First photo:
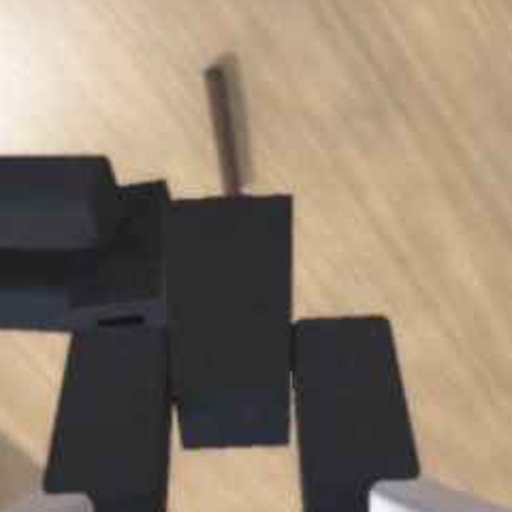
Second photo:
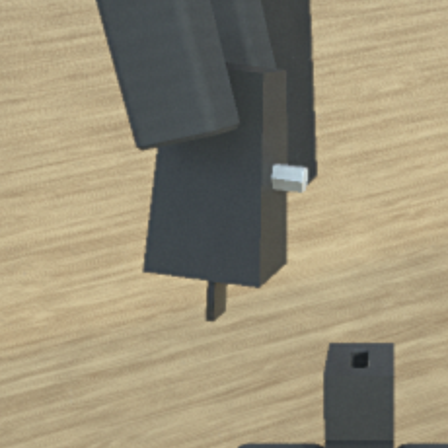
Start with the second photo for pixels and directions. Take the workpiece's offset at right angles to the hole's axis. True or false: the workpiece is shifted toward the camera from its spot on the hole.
False
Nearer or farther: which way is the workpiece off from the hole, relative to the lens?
Farther
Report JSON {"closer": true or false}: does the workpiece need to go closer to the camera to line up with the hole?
{"closer": true}
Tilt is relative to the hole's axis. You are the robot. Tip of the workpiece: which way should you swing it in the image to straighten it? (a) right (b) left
a
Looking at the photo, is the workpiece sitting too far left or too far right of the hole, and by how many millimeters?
Too far left, 16.9 mm
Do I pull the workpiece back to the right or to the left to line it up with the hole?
right
